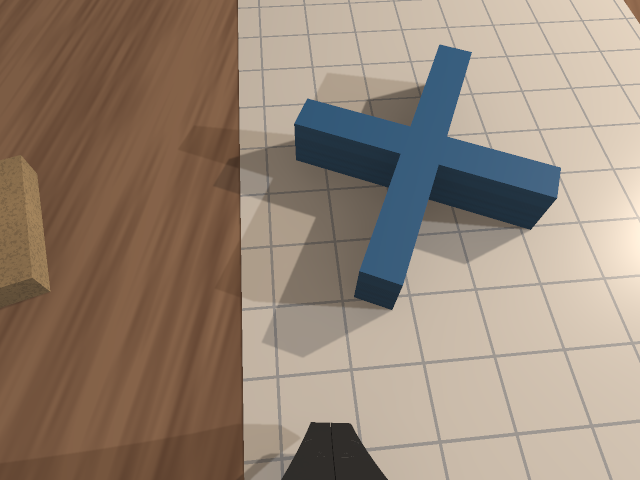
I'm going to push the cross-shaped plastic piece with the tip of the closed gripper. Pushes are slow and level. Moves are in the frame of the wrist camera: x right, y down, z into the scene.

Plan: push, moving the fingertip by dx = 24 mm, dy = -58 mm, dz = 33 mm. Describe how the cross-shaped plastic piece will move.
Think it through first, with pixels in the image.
The push goes from (330, 428) to (394, 234).
In the image, it goes mostly up.
The center of mass is at (418, 163). Projected to the push's height, it's at (416, 168).
The push's line passes through the center of mass.
Pushing up, through the center of mass, slides it with almost no turn.
Answer: It slides along with almost no turn.
